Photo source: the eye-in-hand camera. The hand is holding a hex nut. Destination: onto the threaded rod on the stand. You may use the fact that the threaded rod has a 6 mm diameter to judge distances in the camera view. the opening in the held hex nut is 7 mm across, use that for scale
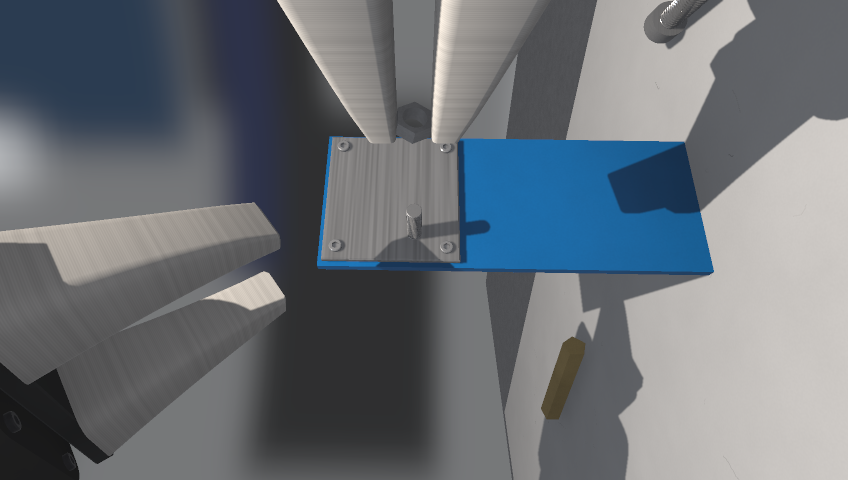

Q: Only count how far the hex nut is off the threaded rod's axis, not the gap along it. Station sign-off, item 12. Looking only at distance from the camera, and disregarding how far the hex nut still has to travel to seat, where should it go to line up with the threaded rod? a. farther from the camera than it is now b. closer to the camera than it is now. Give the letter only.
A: b

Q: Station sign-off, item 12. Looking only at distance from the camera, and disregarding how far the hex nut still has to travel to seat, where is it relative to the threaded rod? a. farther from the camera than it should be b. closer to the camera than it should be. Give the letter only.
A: a

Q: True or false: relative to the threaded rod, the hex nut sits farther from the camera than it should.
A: True

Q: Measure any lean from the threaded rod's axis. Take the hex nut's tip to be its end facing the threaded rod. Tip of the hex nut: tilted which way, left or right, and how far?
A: 9° to the left

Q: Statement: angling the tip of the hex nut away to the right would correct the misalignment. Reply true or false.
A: true

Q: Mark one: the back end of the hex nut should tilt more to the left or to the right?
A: left
